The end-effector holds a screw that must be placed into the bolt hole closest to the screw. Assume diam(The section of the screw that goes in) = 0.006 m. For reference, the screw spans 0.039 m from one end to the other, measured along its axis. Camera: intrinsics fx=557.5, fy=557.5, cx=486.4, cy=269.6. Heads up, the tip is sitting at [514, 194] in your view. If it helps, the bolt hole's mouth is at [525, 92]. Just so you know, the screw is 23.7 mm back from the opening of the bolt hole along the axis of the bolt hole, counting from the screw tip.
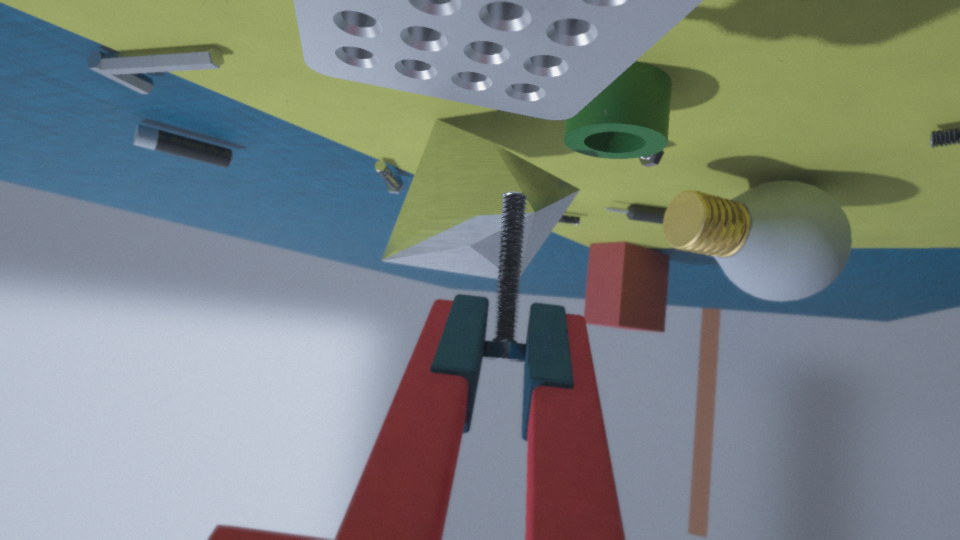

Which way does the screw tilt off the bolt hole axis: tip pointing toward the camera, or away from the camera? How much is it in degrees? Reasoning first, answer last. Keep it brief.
If it were straight, the screw would be seen about 76° from end-on
It's seen about 75° from end-on
Its tail end leans 76 - 75 = 1° toward the camera, so its tip points away from the camera
Final answer: away, 1°
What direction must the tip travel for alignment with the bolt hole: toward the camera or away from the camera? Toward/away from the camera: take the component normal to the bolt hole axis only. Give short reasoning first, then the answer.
Tip at [514, 194], bolt hole at [525, 92]
Gap along the axis ≈ 23.7 mm
Pushed straight in, it lands at [524, 98]
Its miss has a component of 6.5 px away from the camera
Scale that way ≈ 1.78 px/mm
Offset = 6.5 / 1.78 = 3.7 mm
Final answer: toward
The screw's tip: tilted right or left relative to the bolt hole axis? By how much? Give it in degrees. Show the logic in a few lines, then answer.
Tip at [514, 194]
30 mm back along its center line: [506, 321]
If it were straight, that would be at [502, 321]
The difference has a component of 4.1 px right
At about 4.34 px/mm, that's 4.1 / 4.34 = 0.9 mm
Its tail end leans asin(0.9 / 30) = 2° that way, so its tip points left
Final answer: left, 2°
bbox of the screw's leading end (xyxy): [502, 191, 527, 197]
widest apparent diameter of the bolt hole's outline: 29 px
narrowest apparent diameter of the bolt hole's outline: 12 px
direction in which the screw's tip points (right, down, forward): [0.07, -0.99, 0.12]
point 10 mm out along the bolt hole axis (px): [521, 133]
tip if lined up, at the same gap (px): [515, 190]
